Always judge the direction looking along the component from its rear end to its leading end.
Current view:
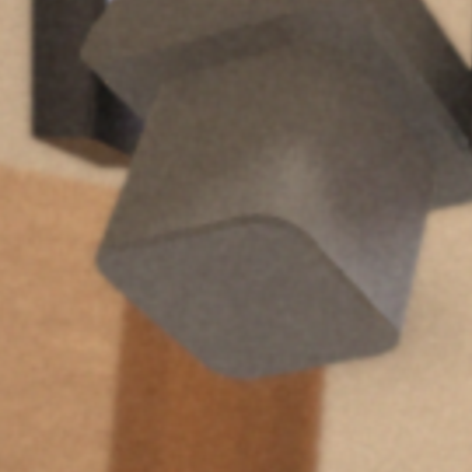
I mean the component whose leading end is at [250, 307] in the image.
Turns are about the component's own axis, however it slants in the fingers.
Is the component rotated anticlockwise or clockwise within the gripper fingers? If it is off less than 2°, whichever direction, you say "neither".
Clockwise
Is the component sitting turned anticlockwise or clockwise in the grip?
Clockwise
